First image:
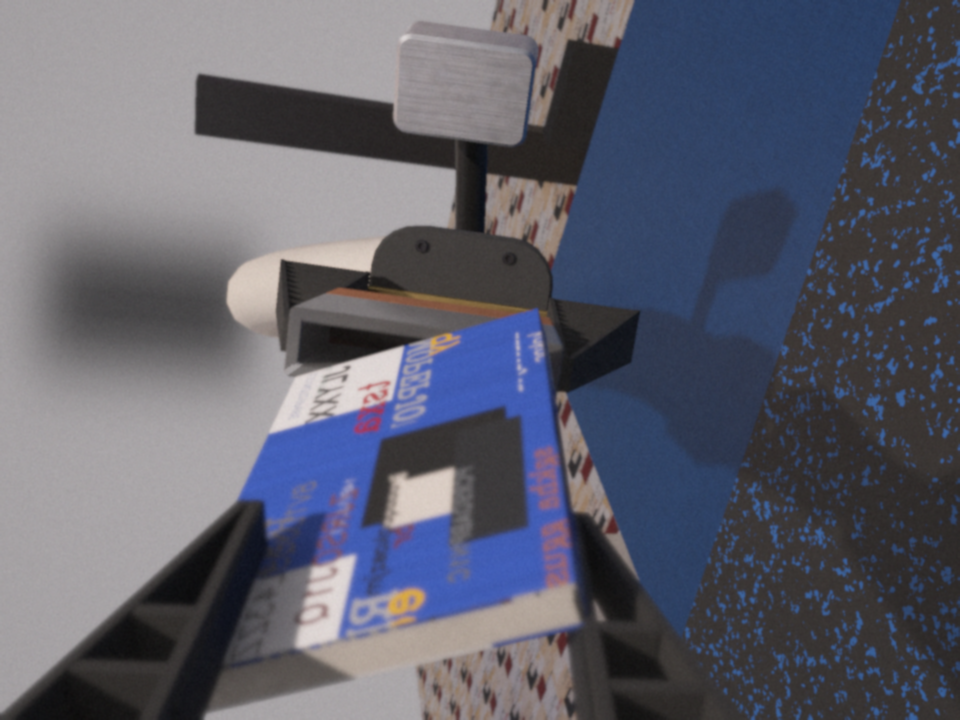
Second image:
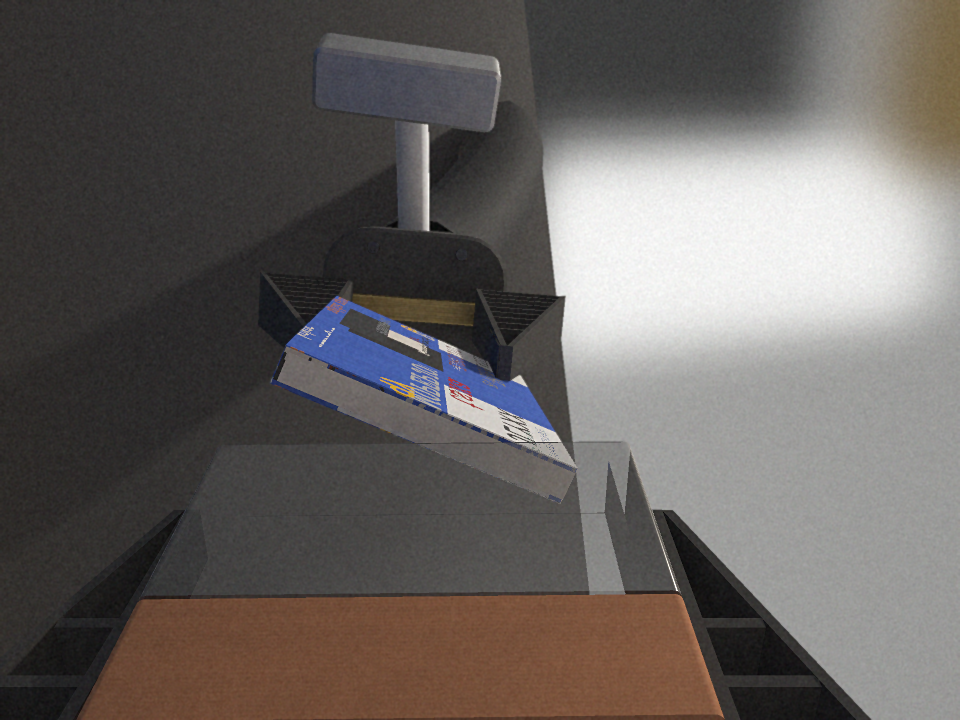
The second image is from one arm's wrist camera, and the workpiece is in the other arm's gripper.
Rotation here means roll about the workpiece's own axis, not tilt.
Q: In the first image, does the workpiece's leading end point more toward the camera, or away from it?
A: Away
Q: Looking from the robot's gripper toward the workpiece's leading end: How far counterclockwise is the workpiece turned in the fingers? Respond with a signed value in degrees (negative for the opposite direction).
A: 19.5
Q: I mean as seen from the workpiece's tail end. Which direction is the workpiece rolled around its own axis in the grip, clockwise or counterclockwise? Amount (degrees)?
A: 19.5° counterclockwise
